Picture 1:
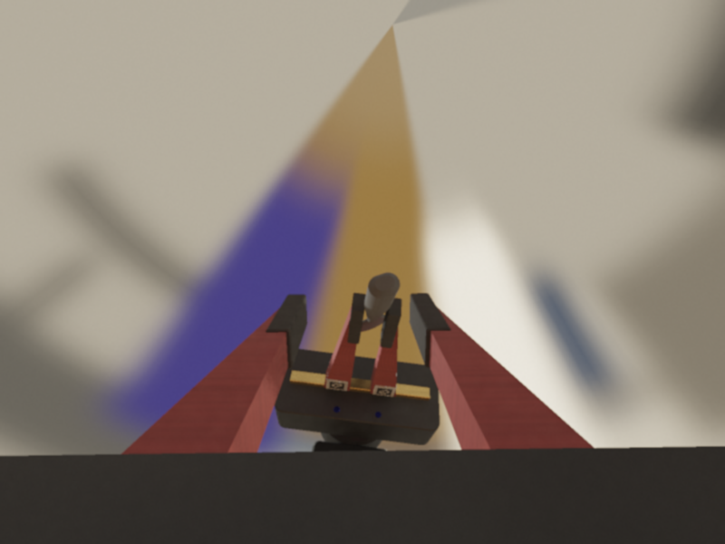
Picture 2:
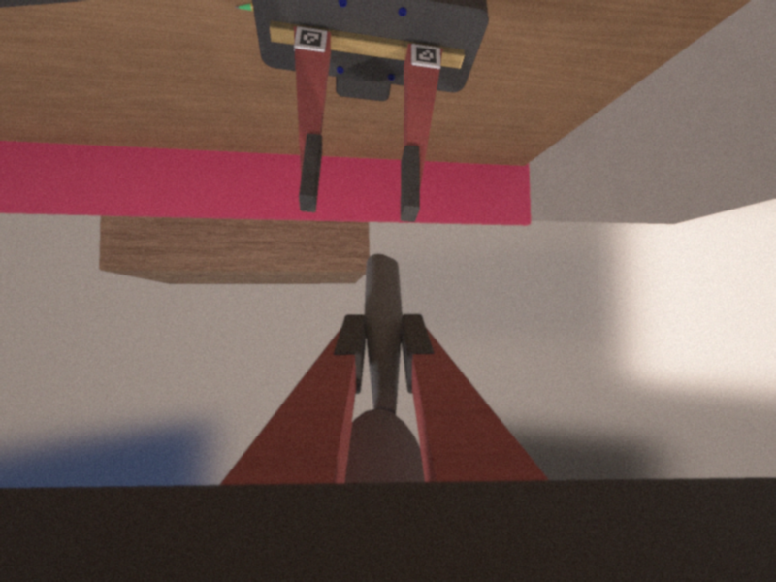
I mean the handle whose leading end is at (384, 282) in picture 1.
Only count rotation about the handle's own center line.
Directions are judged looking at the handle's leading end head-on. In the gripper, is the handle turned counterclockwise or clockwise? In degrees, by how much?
counterclockwise, 27°
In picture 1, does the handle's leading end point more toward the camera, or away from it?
toward
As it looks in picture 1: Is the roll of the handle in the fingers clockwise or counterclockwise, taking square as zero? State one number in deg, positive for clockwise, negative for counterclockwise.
-27
